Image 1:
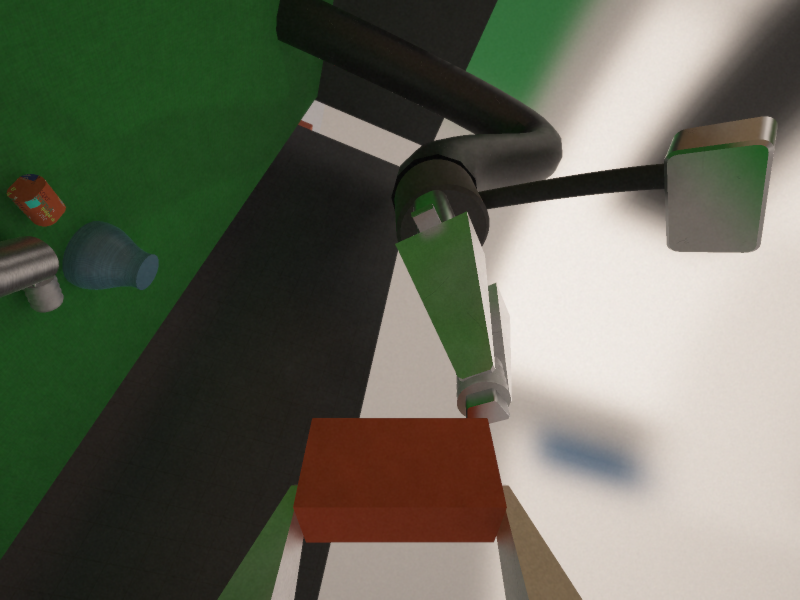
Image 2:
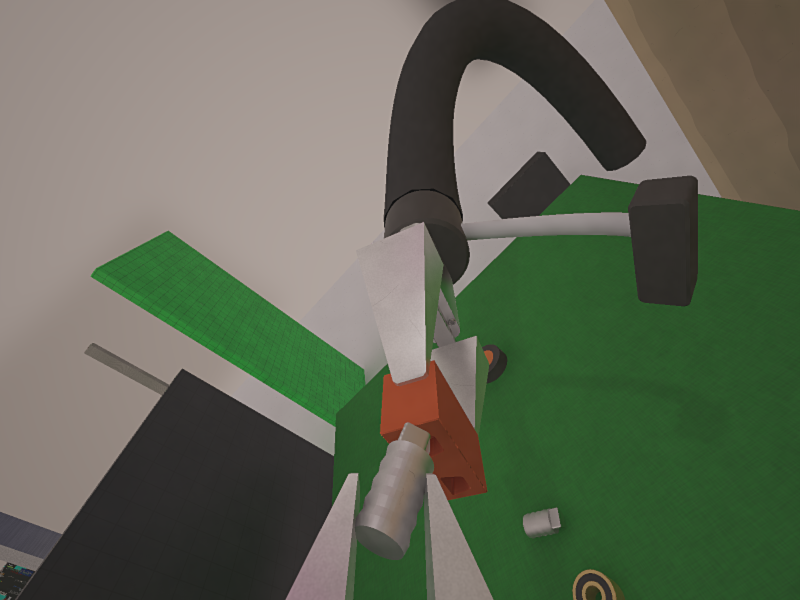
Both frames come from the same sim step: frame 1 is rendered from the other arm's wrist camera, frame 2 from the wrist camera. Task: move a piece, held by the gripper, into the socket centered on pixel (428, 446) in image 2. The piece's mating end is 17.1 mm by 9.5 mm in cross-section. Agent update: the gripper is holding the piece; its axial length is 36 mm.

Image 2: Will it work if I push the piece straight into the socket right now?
No. Swing the piece's back end 20 deg right, pivoting on its tip. Twist it 23 deg counterclockwise, as seen from its back end. Move the piece 3.7 mm right and 16.5 mm farther from the camera. Then push it straight in.
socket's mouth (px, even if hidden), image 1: [442, 435]
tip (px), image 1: [485, 414]
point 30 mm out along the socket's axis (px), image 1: [436, 372]
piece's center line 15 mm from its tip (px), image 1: [482, 392]
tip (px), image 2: [418, 438]
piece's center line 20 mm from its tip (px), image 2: [398, 490]
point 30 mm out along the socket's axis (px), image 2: [432, 526]
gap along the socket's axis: 7.1 mm
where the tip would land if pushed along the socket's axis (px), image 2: [417, 421]
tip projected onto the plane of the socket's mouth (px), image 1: [488, 430]
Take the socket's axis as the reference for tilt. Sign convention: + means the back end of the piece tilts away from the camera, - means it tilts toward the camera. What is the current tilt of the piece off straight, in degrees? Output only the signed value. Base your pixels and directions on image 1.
+20
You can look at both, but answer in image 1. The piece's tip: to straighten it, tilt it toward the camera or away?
Away, by 20°.
